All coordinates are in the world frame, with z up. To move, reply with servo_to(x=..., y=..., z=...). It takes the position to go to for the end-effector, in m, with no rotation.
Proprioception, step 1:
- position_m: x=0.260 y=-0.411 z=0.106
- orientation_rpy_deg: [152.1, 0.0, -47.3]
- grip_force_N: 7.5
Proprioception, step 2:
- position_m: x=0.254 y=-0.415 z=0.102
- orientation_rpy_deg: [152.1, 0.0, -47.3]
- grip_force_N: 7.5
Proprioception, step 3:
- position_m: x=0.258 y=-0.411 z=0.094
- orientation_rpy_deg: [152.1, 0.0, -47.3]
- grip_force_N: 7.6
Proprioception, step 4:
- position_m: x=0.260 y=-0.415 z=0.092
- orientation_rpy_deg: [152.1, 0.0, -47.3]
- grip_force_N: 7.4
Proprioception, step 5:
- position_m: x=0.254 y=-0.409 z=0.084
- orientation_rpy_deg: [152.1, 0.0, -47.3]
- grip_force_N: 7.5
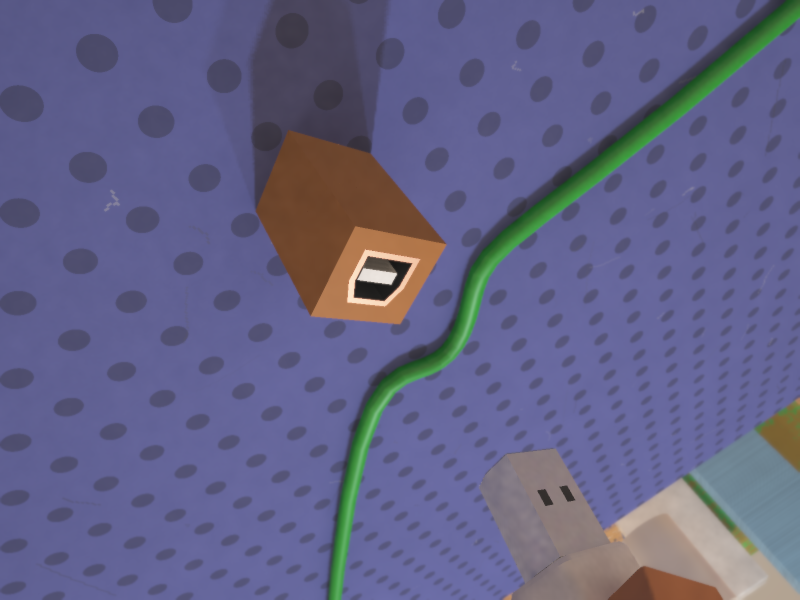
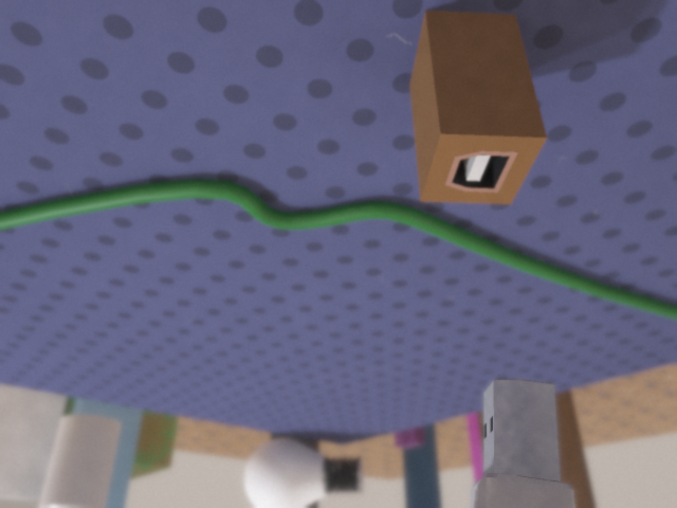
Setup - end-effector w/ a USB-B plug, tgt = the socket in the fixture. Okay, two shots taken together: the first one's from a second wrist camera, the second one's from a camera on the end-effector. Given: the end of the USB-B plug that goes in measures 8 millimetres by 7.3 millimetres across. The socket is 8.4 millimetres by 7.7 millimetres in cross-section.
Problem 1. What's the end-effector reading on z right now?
0.084 m
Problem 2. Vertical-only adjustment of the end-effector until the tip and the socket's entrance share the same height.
servo_to(x=0.254, y=-0.409, z=0.048)
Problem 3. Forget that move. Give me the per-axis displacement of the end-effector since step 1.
x=-0.006 y=0.002 z=-0.022
